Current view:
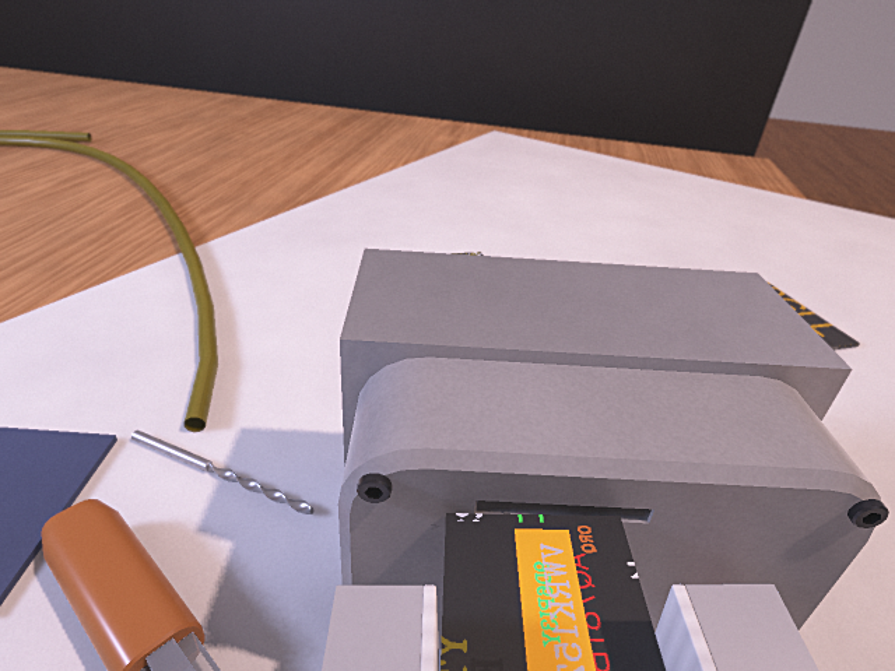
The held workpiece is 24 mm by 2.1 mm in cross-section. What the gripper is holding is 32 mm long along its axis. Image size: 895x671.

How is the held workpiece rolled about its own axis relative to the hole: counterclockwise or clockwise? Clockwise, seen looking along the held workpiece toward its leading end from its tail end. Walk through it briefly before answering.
Across its leading end, its midline runs from (446, 517) to (618, 520)
Matched to the hole, that would run from (446, 512) to (617, 525)
So it's rolled about 5° counterclockwise
Answer: Counterclockwise
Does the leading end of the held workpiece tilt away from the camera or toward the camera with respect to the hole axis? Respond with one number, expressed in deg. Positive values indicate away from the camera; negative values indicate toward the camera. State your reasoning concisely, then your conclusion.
If it were straight, the held workpiece would be seen about 52° from end-on
It's seen about 49° from end-on
Its tail end leans 52 - 49 = 3° toward the camera, so its leading end points away from the camera
Answer: 3
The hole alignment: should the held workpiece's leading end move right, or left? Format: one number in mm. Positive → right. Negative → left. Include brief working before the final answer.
Leading end at (531, 518), hole at (563, 512)
Gap along the axis ≈ 0.5 mm
Pushed straight in, it lands at (531, 515)
Its miss has a component of 32.5 px left
Scale that way ≈ 7.21 px/mm
Offset = 32.5 / 7.21 = 4.5 mm
Answer: 4.5
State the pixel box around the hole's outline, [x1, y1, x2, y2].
[475, 501, 652, 522]
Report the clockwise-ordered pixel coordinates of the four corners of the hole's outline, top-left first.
(477, 501), (652, 510), (647, 522), (475, 513)
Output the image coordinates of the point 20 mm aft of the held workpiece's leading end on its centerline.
(550, 663)
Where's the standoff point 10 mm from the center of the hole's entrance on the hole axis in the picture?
(577, 577)
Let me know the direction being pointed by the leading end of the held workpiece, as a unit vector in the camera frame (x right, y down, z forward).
[0.04, -0.52, 0.85]
